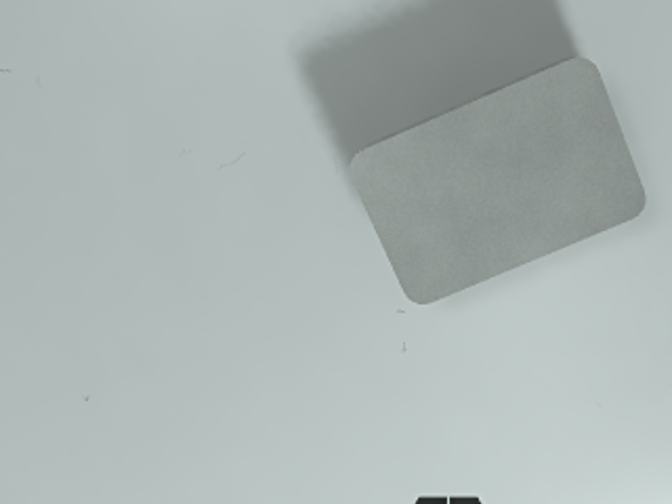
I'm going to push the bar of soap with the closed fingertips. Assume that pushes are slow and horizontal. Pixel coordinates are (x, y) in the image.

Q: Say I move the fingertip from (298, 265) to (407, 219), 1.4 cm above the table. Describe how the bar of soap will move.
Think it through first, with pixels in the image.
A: In the image, it goes mostly right.
The center of mass is at (496, 179).
The push's line passes through the center of mass.
Pushing right, through the center of mass, slides it with almost no turn.
Answer: It slides along with almost no turn.
